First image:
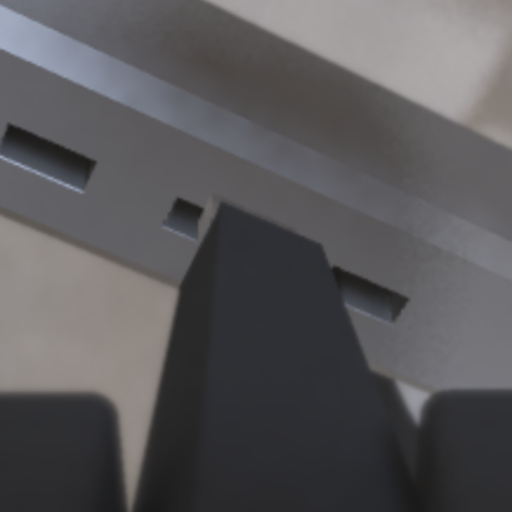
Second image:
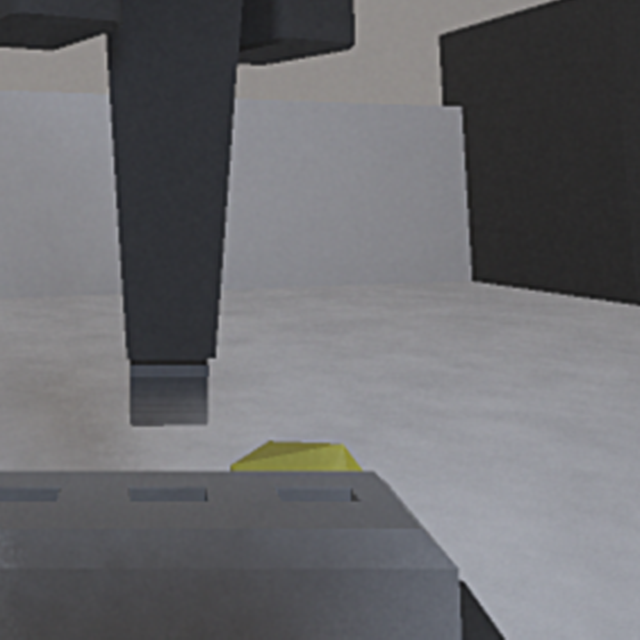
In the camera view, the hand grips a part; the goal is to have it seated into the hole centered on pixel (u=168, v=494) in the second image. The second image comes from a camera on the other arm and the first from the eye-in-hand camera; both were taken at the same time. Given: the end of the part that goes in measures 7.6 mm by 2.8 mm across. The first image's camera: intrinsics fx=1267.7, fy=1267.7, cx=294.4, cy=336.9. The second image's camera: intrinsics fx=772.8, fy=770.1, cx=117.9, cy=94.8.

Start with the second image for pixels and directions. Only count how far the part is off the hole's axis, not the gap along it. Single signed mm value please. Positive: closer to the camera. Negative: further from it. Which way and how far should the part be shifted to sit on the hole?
-7.3

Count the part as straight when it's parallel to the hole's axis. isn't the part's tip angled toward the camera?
no
